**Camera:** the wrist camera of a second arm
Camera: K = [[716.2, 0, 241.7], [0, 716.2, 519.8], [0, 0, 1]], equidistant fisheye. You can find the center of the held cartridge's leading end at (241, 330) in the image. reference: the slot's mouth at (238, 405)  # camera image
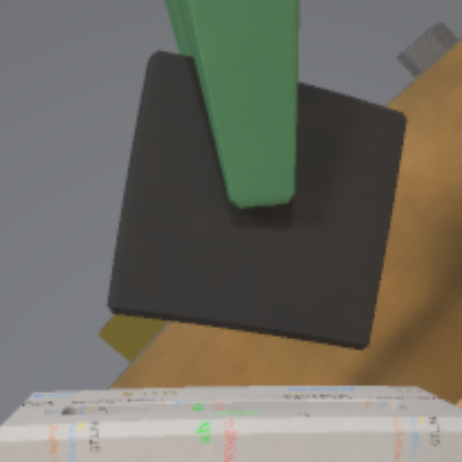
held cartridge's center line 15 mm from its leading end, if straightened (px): (242, 258)
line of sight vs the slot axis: 79.4°
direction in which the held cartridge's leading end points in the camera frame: [-0.16, 0.94, 0.29]
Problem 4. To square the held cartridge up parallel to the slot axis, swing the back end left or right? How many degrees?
8.8° left
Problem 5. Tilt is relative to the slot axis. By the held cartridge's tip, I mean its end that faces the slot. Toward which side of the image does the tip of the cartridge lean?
Left
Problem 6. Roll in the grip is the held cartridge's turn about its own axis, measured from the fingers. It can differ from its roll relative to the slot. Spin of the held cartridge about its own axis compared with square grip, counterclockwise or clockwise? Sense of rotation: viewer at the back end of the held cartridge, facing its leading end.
counterclockwise
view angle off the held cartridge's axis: 87.9°
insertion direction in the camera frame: [-0.01, 0.94, 0.34]
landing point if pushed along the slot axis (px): (241, 376)
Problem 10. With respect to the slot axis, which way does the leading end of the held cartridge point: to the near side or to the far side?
near side
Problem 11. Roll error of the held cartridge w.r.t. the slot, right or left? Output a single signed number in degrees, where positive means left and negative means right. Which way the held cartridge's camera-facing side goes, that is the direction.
-9.5
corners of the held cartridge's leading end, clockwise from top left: (111, 313), (353, 348), (362, 350), (113, 314)
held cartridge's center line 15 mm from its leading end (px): (253, 259)
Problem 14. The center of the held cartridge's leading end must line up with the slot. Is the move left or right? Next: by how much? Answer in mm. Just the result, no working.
0.5 mm left
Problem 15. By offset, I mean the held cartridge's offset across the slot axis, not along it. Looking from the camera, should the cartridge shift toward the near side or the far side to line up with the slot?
Near side
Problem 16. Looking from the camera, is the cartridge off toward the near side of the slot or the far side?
Far side
